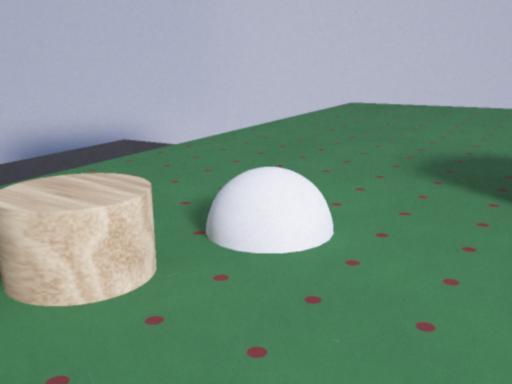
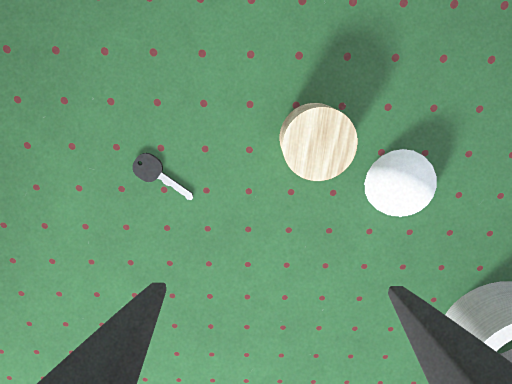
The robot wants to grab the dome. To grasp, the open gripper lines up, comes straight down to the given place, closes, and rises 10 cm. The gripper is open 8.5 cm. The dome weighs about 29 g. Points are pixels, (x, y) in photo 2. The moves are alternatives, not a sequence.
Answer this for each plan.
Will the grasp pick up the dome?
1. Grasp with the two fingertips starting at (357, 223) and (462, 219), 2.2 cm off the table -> No
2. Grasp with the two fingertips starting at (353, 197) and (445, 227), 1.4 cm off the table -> No
